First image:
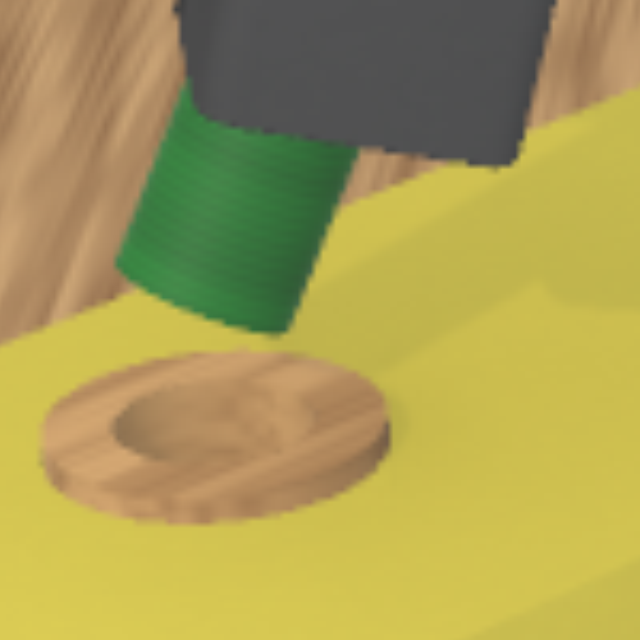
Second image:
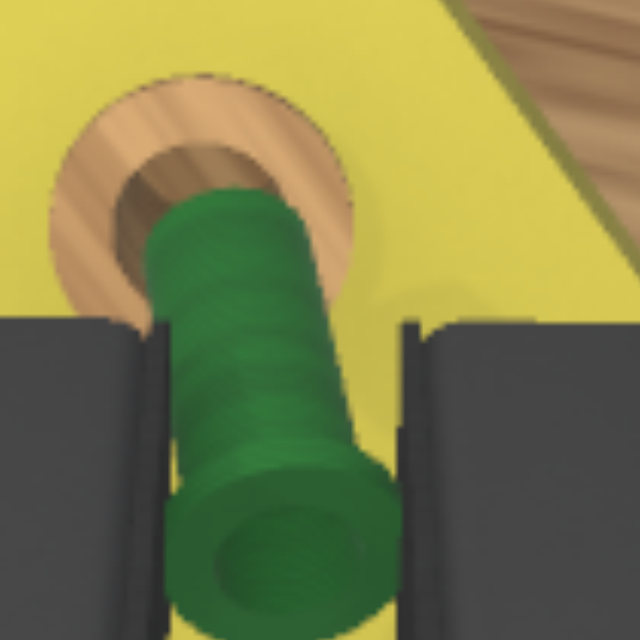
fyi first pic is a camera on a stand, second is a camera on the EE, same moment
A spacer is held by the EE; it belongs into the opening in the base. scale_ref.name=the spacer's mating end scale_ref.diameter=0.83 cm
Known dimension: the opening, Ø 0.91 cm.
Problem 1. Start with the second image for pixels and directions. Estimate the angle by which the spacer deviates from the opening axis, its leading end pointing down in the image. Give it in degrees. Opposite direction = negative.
-26
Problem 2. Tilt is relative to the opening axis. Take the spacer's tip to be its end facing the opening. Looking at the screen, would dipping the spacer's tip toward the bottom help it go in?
Yes
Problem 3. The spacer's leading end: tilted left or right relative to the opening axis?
Left
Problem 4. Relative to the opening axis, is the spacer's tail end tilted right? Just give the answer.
Yes
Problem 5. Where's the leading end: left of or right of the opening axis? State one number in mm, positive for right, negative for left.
1.3
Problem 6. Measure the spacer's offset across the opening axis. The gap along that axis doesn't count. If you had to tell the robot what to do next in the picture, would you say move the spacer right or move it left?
I'd say move it left.
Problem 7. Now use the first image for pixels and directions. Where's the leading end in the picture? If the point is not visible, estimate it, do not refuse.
(202, 295)
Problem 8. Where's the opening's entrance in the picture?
(213, 421)
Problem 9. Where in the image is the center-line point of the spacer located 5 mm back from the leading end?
(242, 192)
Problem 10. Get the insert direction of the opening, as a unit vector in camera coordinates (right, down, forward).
[0.09, 0.91, 0.41]
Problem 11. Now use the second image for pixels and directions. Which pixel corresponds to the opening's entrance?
(201, 230)
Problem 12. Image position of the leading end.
(227, 254)
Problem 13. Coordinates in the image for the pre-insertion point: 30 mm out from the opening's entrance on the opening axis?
(192, 385)
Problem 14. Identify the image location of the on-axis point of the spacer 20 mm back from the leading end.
(282, 533)
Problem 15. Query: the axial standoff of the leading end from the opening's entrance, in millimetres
5.5 mm
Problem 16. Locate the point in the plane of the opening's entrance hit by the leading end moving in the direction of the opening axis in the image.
(227, 230)
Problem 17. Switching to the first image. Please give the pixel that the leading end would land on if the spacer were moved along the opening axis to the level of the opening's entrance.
(211, 408)
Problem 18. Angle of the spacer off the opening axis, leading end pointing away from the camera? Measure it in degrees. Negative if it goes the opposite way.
-9
